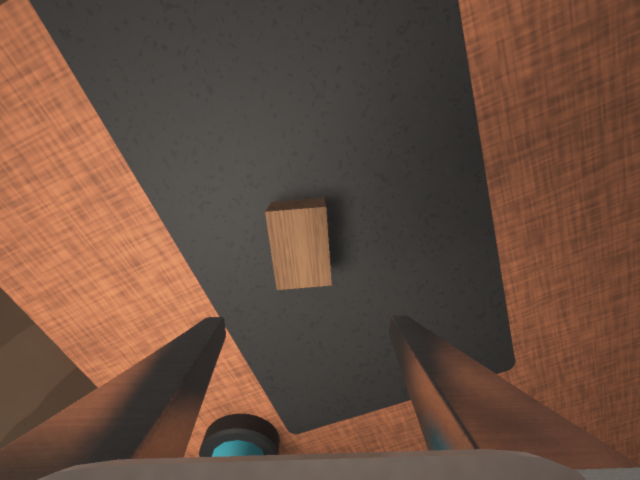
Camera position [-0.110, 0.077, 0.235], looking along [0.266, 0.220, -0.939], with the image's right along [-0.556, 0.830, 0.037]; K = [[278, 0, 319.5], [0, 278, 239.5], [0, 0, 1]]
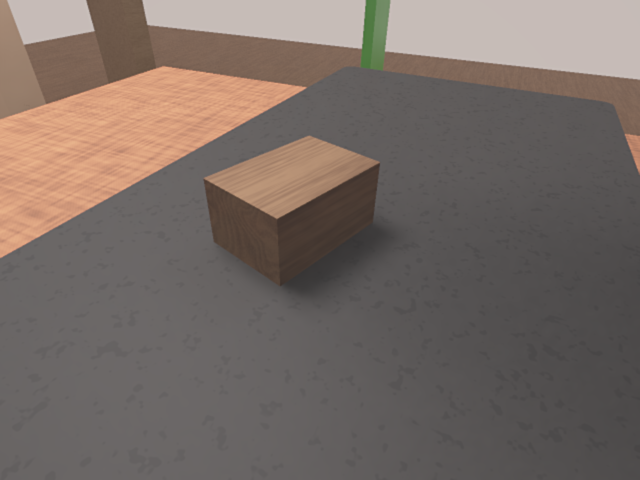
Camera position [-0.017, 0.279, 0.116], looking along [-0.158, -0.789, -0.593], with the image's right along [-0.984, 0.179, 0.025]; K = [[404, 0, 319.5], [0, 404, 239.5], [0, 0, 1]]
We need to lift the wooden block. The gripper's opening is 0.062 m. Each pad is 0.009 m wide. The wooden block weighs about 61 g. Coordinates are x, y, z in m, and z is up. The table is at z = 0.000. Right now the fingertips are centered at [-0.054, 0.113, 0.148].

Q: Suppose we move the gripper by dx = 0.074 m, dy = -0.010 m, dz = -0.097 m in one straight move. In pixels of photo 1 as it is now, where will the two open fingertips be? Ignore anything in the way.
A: [203, 308] and [285, 307]

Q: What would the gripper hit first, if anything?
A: Nothing
